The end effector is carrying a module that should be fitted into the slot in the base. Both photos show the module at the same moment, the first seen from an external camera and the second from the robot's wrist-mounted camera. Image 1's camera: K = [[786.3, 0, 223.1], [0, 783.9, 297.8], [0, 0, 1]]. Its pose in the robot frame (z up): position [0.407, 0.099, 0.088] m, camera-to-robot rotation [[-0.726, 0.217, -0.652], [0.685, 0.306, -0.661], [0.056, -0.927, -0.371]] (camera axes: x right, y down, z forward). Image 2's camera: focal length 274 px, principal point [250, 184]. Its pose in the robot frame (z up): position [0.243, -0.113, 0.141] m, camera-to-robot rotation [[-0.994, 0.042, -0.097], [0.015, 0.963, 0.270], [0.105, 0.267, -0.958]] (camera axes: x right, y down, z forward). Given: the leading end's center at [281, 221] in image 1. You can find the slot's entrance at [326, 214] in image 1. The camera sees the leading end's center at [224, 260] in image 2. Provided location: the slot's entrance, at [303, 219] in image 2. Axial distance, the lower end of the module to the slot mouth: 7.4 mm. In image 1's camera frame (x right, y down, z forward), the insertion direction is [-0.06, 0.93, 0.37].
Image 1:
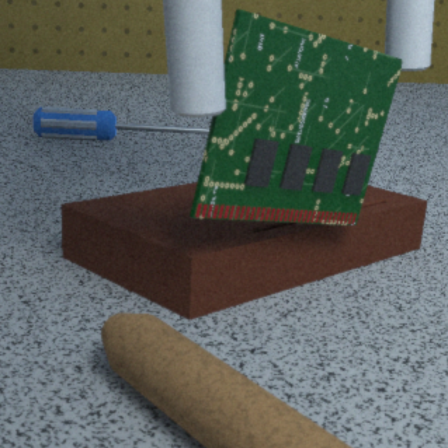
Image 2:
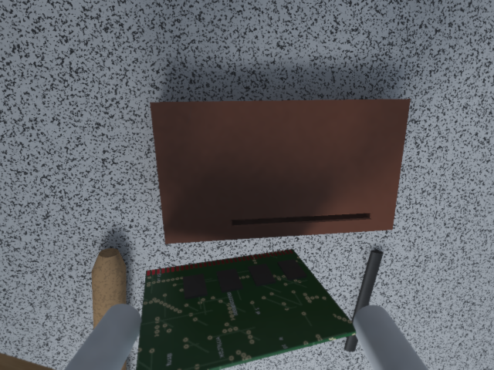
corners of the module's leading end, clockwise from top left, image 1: [193, 217], [349, 224], [353, 225], [197, 218]
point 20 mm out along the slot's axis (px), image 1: [332, 154]
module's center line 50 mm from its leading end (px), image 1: [328, 43]
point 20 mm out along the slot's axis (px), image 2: [316, 237]
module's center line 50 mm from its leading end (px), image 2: [257, 352]
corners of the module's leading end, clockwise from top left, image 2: [149, 269], [290, 248], [289, 251], [149, 272]
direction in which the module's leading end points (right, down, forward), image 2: [-0.28, -0.31, 0.91]
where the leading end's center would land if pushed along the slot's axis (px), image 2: [224, 252]
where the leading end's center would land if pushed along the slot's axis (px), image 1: [279, 246]

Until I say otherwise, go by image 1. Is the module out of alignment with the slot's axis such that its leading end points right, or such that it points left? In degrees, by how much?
left, 9.3°

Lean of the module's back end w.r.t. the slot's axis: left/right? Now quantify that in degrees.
right, 9.3°

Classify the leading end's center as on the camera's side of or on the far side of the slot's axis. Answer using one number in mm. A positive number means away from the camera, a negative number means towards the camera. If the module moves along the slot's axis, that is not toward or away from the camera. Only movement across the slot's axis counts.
-39.8

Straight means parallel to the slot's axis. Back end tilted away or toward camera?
away

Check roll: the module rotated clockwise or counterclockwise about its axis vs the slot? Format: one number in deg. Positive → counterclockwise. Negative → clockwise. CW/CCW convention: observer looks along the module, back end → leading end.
-1.4

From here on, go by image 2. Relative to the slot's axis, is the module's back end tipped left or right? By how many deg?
right, 8.9°

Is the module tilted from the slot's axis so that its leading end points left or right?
left

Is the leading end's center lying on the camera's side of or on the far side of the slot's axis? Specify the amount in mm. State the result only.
far side, 2.9 mm

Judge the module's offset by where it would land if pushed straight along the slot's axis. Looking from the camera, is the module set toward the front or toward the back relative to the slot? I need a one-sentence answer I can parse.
It is set toward the back.

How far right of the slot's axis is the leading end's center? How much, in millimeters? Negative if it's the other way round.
-41.9

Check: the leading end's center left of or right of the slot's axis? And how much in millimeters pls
left, 41.9 mm
